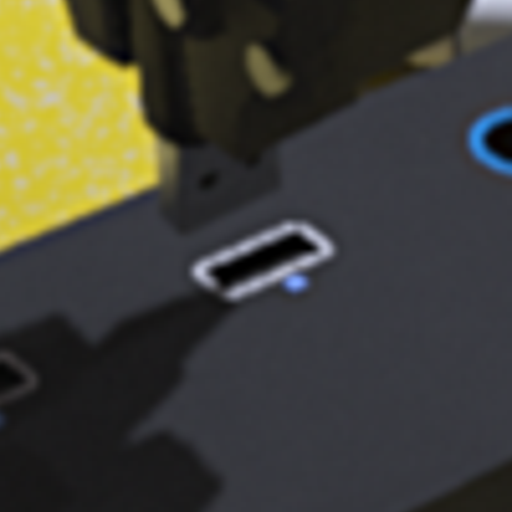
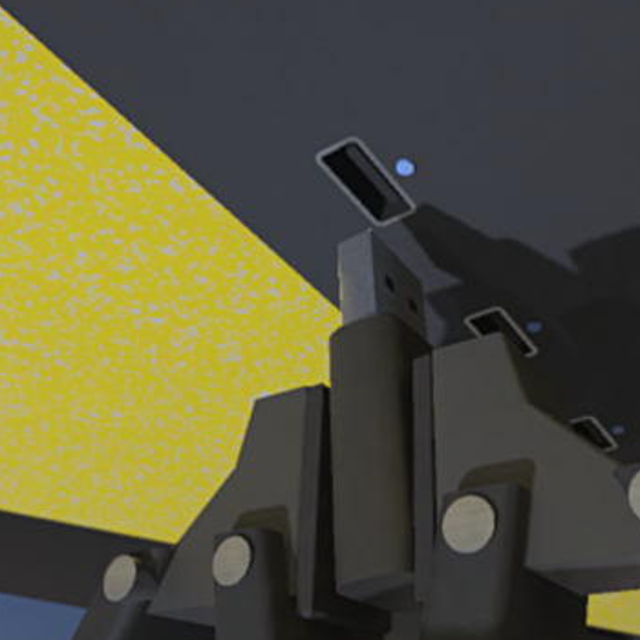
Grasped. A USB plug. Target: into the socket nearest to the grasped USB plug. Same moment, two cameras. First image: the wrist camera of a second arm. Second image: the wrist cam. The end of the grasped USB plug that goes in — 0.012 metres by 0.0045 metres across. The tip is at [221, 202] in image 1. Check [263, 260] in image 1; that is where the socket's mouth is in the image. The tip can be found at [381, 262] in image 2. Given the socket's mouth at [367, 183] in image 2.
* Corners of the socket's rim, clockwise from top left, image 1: [198, 270], [297, 226], [327, 250], [228, 294]
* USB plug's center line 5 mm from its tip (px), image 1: [218, 163]
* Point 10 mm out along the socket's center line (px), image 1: [263, 177]
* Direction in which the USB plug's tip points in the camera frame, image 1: [0.04, 0.87, 0.50]
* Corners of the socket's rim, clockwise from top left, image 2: [318, 157], [354, 139], [413, 208], [379, 223]
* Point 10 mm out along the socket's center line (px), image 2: [363, 245]
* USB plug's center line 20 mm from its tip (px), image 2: [392, 411]
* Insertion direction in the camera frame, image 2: [0.03, -0.83, 0.56]
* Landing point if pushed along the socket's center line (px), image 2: [384, 211]
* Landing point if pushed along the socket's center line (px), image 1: [221, 273]

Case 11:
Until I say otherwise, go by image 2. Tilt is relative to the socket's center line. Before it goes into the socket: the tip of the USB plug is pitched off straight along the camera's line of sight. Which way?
Toward the lens

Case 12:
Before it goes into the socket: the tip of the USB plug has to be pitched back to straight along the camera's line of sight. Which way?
Away from the lens

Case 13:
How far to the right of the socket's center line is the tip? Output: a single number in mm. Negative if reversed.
2.3

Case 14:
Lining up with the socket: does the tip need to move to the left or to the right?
Left

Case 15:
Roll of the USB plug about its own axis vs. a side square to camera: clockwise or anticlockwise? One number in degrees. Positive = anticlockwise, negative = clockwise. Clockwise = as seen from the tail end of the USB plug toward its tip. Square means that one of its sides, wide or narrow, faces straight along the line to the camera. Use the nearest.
29

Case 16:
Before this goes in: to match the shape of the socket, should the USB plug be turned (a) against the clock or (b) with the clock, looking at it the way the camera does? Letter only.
a

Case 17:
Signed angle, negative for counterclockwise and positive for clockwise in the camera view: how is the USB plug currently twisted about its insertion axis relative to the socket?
2°

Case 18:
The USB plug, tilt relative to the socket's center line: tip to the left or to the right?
Left

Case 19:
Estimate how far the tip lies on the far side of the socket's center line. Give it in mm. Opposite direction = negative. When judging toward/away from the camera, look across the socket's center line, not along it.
4.3

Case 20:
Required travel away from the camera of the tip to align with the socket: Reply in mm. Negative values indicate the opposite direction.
-4.3

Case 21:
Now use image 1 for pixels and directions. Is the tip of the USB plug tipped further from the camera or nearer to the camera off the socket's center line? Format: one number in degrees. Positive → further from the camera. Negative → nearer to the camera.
6

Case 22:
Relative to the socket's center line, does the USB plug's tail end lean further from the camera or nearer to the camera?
Nearer
